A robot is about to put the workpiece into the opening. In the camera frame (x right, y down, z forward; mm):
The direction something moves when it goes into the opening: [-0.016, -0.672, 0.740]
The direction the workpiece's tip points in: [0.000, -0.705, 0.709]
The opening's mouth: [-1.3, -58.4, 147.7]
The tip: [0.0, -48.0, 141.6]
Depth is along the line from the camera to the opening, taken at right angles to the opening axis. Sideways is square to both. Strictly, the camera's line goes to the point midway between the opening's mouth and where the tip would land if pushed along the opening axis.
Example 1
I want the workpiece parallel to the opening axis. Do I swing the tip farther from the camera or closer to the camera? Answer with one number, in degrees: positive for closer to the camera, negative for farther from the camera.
-3
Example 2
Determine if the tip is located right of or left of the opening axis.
Right
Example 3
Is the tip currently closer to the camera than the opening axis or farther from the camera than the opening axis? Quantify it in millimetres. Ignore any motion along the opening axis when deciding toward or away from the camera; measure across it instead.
Farther, 3.7 mm
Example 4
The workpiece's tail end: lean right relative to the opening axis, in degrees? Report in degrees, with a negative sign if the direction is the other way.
-1
